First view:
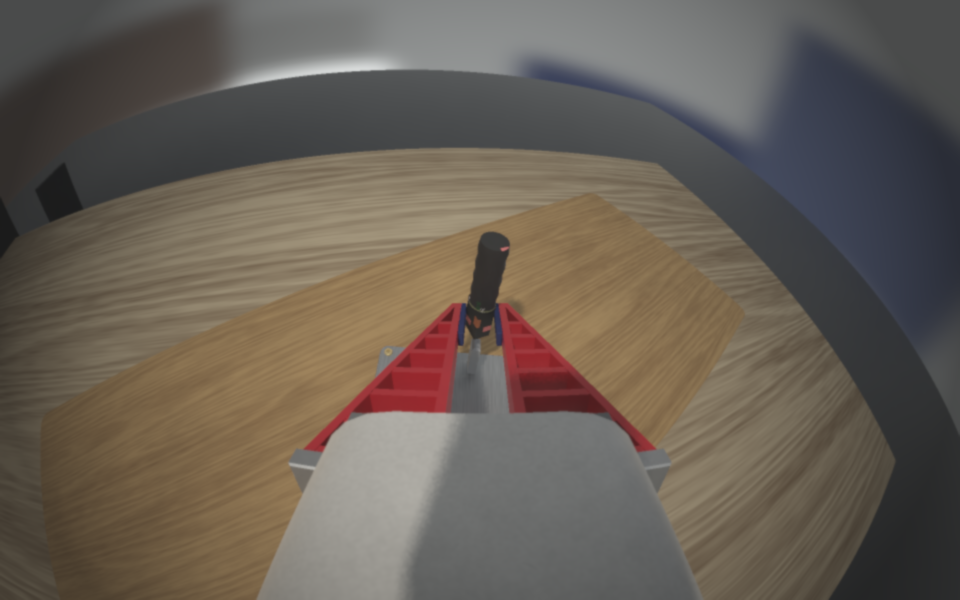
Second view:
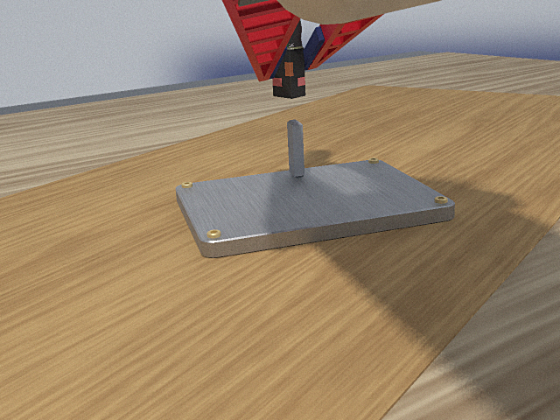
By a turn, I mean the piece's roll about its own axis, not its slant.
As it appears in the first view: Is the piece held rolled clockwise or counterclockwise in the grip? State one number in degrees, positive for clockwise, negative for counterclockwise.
-26
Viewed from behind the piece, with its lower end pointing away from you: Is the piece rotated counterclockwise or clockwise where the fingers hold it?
counterclockwise
